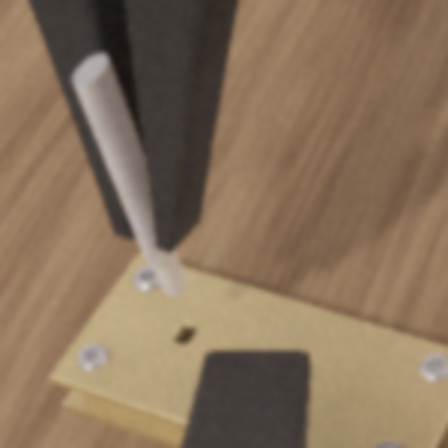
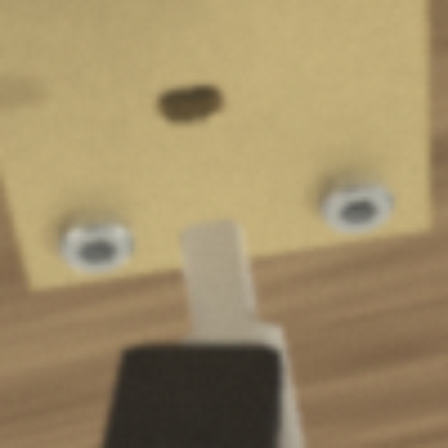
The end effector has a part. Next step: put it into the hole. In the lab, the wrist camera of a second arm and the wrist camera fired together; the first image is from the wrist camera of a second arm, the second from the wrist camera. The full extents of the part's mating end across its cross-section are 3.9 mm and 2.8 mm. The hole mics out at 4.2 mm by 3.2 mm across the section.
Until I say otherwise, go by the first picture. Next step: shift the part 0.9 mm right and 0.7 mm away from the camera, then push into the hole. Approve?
Not yet. That move goes the wrong way. Swing the part's tail end 2.4° right and 2.2° towards the camera, pivoting on its tip. Shift the part 0.9 mm left and 0.7 mm away from the camera. Then guide it straight in.
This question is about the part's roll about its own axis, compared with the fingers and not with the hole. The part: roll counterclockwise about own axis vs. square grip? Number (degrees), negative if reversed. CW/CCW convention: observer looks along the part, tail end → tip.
0.0
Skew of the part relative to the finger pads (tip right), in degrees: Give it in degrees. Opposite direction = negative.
5.2
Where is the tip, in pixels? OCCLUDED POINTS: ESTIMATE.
(176, 287)
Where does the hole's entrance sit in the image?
(185, 333)
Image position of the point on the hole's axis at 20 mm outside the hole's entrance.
(157, 250)
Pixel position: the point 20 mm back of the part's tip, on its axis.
(139, 193)
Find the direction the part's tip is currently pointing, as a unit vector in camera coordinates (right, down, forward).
[0.10, 0.56, 0.82]
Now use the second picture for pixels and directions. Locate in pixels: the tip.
(210, 234)
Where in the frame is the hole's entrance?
(190, 105)
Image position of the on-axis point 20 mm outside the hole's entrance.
(231, 350)
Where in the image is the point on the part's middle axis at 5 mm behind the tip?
(221, 301)
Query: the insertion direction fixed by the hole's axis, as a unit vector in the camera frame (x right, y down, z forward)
[-0.19, -0.81, 0.55]
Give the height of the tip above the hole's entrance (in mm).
11.9
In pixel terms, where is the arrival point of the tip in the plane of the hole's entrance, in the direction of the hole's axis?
(187, 93)
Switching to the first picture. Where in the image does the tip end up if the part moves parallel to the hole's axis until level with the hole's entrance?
(191, 335)
